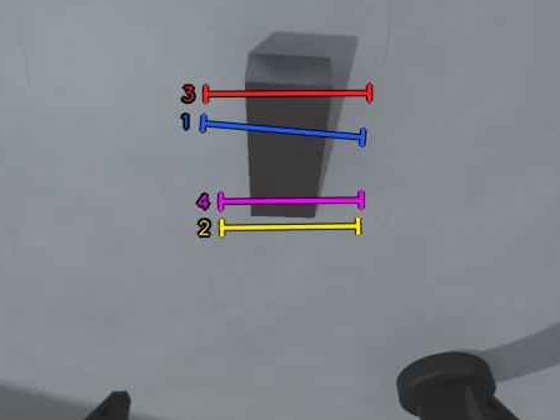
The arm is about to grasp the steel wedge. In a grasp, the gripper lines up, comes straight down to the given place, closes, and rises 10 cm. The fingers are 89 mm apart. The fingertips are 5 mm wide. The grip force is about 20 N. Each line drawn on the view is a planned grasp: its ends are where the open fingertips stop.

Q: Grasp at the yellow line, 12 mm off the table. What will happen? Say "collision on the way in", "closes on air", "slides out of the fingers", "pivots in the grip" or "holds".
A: closes on air
